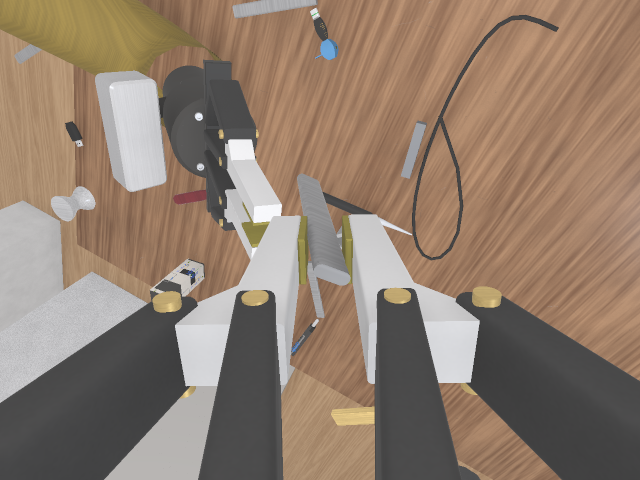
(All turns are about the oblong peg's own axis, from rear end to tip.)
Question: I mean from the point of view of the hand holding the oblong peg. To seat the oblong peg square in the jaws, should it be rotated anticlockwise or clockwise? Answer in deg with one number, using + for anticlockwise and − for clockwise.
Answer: 27.3
